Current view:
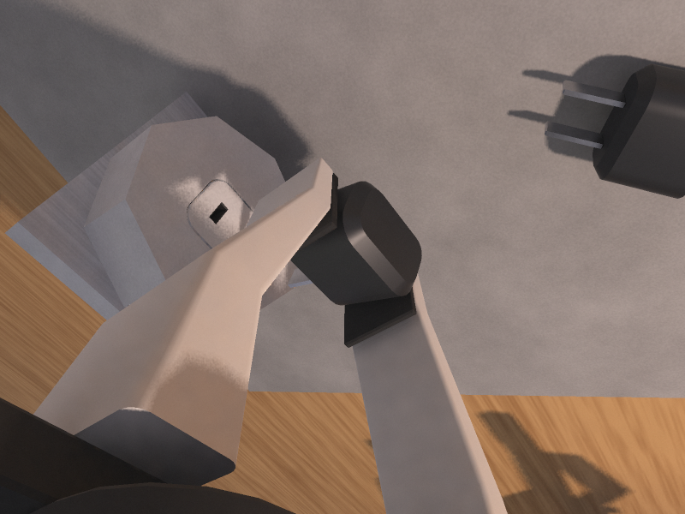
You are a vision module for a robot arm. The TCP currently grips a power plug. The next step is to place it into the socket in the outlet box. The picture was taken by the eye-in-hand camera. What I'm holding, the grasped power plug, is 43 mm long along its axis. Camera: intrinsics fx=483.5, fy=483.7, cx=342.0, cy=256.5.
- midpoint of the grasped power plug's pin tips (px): [278, 265]
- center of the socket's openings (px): [232, 227]
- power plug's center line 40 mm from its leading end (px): [384, 239]
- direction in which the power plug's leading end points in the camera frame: [-0.75, 0.18, 0.64]
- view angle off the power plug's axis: 43°
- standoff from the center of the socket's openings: 11.9 mm
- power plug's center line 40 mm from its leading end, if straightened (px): [384, 227]
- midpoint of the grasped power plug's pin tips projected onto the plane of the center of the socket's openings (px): [253, 275]
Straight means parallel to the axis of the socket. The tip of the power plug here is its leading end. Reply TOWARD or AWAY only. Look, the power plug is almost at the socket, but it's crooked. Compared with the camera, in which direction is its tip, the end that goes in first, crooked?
AWAY
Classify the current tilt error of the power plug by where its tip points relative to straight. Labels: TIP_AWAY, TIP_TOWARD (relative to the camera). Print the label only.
TIP_AWAY
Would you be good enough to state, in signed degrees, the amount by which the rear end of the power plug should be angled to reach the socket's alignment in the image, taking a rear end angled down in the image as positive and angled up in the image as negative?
-4°
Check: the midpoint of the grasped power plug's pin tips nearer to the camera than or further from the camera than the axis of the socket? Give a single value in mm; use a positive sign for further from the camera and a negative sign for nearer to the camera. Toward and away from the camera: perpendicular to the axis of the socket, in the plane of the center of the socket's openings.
+0.1
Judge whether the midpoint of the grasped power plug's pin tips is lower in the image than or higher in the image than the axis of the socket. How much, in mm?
lower, 16.4 mm
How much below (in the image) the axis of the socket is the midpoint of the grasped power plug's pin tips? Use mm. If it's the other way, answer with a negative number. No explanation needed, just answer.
+16.4
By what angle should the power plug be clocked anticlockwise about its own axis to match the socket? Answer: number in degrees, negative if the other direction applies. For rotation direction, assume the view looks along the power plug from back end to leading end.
-7
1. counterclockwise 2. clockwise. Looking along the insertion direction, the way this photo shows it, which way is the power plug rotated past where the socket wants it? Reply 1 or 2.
1
